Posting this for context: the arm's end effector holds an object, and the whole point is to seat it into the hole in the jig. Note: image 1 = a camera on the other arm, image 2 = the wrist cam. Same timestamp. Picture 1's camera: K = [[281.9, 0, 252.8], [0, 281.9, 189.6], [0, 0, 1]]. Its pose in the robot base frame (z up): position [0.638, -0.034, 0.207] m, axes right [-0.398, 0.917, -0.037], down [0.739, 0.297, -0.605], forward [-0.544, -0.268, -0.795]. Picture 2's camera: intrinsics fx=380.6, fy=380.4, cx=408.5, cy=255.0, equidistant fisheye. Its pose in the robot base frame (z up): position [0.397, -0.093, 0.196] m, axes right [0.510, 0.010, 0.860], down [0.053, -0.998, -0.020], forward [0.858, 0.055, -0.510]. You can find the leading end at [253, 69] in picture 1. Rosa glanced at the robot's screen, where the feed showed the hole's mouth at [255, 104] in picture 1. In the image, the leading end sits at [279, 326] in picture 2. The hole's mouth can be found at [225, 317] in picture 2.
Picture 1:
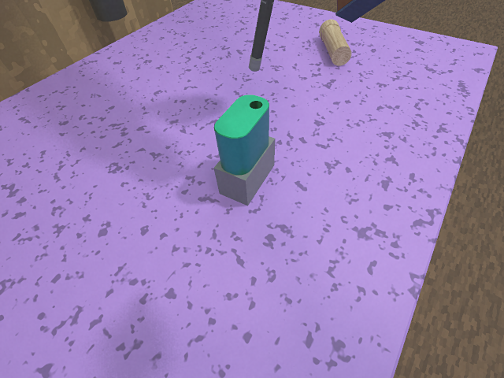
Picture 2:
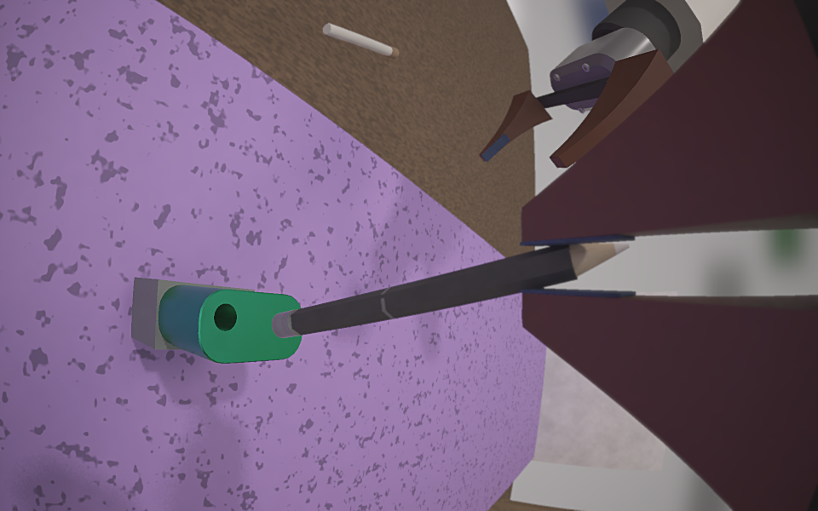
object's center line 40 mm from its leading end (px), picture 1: [266, 5]
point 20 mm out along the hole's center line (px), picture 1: [255, 80]
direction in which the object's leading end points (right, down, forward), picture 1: [-0.17, 0.53, 0.83]
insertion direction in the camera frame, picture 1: [0.04, 0.61, 0.80]
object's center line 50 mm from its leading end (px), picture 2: [417, 297]
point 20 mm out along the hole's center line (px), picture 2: [257, 323]
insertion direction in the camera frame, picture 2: [-0.86, 0.02, 0.51]
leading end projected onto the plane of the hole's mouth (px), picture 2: [228, 316]
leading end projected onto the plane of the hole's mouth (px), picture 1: [255, 105]

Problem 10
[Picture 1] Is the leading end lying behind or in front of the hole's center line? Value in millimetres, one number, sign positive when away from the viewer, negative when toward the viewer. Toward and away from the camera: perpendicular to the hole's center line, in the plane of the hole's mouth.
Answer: -1.4

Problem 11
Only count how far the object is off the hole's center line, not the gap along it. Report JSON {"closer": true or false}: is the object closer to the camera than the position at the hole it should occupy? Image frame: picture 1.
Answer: {"closer": true}

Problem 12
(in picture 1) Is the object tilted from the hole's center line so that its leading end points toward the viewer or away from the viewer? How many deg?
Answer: away, 5°

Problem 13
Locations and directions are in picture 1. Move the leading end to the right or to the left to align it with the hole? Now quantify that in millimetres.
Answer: right, 0.5 mm

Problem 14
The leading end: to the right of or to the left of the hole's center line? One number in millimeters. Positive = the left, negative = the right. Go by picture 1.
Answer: 0.5

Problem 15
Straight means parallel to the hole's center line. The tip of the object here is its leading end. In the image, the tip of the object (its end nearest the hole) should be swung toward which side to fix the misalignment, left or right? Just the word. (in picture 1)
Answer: right

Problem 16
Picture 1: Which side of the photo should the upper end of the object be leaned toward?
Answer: The left.

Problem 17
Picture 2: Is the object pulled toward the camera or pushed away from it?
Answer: pushed

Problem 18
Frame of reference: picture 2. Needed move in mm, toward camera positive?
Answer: 1.4 mm

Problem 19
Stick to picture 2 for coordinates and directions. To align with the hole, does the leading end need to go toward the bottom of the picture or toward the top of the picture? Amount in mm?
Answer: down, 0.4 mm

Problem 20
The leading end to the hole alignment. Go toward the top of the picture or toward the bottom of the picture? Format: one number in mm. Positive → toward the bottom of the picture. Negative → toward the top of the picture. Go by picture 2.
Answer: 0.4
